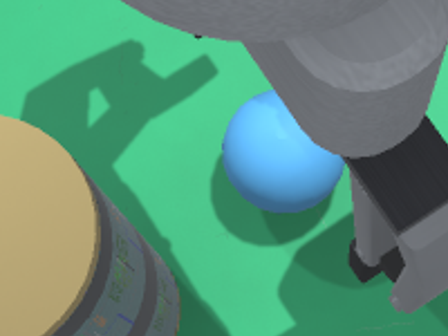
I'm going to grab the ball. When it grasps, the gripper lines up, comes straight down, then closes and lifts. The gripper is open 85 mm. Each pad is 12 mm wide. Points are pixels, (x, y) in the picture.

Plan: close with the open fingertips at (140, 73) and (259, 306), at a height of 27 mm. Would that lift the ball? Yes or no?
No
